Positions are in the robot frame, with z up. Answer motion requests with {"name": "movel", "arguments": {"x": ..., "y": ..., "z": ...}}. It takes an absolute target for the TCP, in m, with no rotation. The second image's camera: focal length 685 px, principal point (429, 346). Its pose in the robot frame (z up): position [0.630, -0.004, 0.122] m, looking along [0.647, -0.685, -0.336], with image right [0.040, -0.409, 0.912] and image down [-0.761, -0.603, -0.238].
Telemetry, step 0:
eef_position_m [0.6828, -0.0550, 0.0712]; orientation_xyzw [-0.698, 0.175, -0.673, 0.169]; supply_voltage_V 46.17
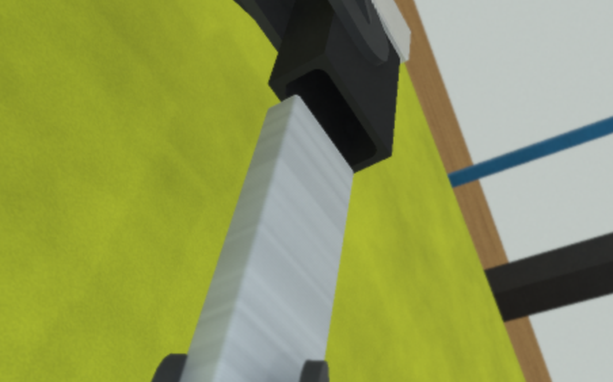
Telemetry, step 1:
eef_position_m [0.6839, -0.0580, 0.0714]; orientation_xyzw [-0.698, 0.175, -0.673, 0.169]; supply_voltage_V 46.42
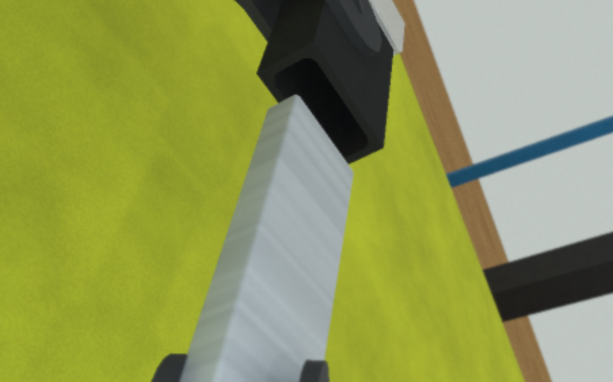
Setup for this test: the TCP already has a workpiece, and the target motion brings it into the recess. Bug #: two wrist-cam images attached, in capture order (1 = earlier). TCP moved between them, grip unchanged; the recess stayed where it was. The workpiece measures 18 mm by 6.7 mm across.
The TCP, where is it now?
[0.6839, -0.0580, 0.0714]
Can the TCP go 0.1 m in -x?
{"name": "movel", "arguments": {"x": 0.5839, "y": -0.0580, "z": 0.0714}}
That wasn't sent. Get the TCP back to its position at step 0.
{"name": "movel", "arguments": {"x": 0.6828, "y": -0.0550, "z": 0.0712}}
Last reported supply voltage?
46.42 V
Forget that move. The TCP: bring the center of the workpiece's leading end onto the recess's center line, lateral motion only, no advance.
{"name": "movel", "arguments": {"x": 0.6839, "y": -0.0591, "z": 0.0713}}
